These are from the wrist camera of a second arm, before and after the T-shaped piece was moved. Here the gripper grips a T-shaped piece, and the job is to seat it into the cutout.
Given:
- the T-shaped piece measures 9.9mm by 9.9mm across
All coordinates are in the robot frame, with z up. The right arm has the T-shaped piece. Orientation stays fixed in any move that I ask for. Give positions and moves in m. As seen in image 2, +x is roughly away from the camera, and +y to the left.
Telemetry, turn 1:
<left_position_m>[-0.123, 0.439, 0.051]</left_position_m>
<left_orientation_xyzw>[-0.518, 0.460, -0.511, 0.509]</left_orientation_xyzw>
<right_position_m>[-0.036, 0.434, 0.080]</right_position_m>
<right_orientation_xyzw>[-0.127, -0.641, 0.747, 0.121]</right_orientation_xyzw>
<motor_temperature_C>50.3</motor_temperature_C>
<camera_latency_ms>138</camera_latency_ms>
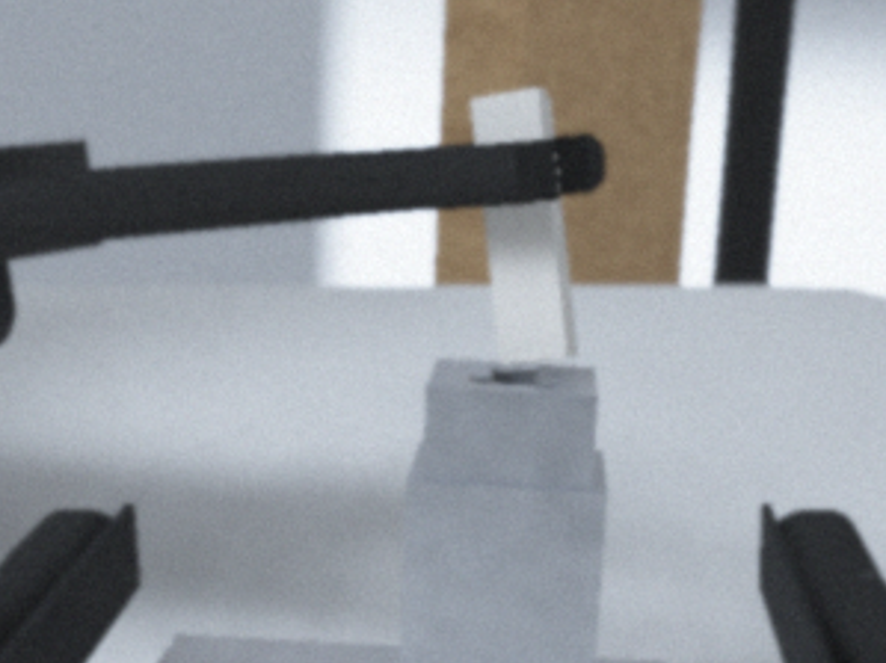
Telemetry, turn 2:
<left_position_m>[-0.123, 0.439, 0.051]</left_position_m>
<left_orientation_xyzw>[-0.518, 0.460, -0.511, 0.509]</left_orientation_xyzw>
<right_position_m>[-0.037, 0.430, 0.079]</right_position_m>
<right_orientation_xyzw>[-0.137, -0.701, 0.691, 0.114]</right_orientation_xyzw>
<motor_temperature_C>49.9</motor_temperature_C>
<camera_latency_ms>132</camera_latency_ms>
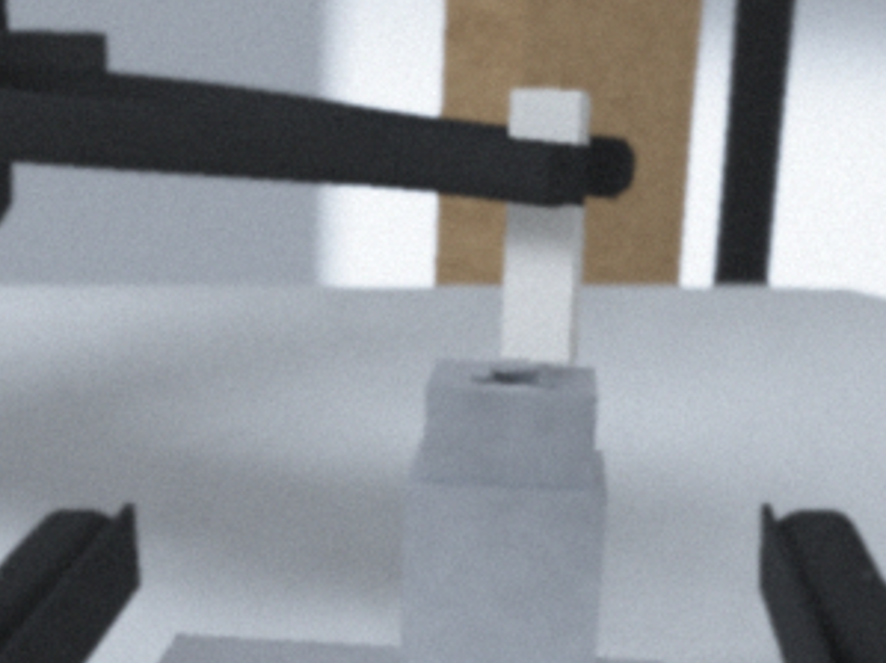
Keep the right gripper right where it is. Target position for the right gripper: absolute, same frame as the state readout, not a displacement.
[-0.037, 0.430, 0.079]
